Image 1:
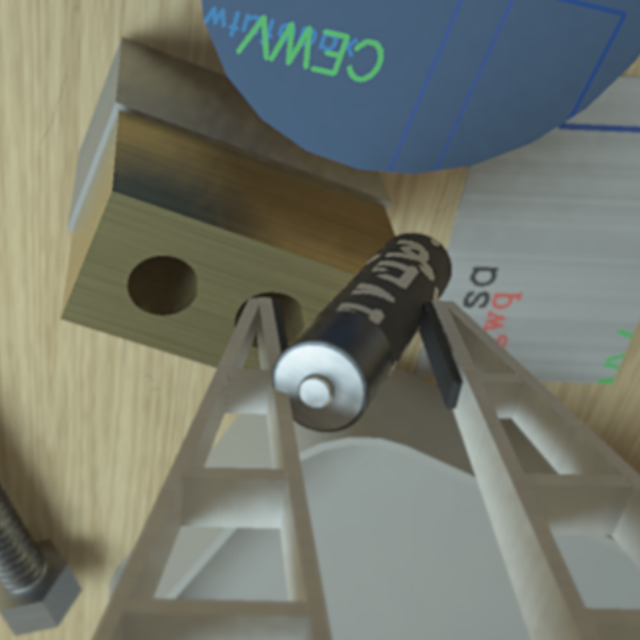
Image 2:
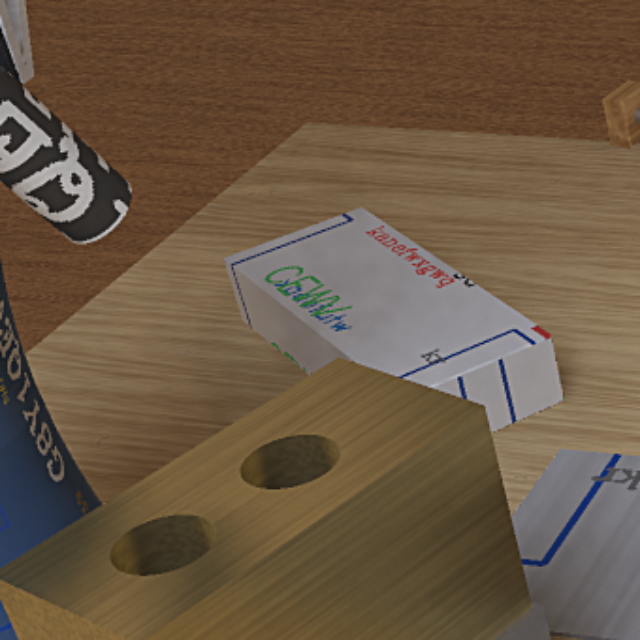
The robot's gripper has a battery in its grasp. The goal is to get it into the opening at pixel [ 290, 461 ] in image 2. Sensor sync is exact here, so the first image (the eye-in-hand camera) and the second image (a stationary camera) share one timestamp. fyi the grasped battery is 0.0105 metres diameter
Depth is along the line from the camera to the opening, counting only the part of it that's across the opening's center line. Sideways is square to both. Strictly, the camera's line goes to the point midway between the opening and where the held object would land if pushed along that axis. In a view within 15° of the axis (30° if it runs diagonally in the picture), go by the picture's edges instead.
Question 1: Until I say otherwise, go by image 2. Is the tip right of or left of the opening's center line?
Left

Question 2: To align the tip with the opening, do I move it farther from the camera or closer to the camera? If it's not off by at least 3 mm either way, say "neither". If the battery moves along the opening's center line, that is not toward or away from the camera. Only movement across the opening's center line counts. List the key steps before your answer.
Image 2: tip at [100, 211], opening at [290, 461]
Image 1: tip at [414, 267], opening at [269, 321]
Let g be the gap along the axis, d the offset away from image 2's camera, and s the offset to the right in image 2
s ≈ -12.4 mm
In image 2 it looks 36.5 mm out along the axis: 0.87 g + 0.5 d + 0.01 s = 36.5
In image 1 it looks 21.0 mm across the axis (right is positive): 0.9 d + 0.43 s = 21.0
Solving: g = 25.3 mm, d = 29.3 mm
Answer: Closer

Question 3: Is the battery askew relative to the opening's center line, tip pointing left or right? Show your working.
Tip at [100, 211]
10 mm back along its center line: [43, 162]
If it were straight, that would be at [74, 137]
The difference has a component of 36.5 px left
At about 8.49 px/mm, that's 36.5 / 8.49 = 4.3 mm
Its rear end leans asin(4.3 / 10) = 25° that way, so its tip points right
Answer: Right

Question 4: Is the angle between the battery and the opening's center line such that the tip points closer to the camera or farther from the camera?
Farther
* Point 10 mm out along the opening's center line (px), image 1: [275, 355]
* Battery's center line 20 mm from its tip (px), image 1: [377, 313]
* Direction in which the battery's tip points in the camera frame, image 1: [0.47, -0.35, 0.81]
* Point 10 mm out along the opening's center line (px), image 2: [269, 393]
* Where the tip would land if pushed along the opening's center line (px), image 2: [161, 384]
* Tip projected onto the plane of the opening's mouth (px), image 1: [381, 183]

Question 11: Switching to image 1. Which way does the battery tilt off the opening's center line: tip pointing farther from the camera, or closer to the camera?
Farther

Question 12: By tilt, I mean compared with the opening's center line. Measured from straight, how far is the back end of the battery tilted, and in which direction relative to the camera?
21°, toward the camera
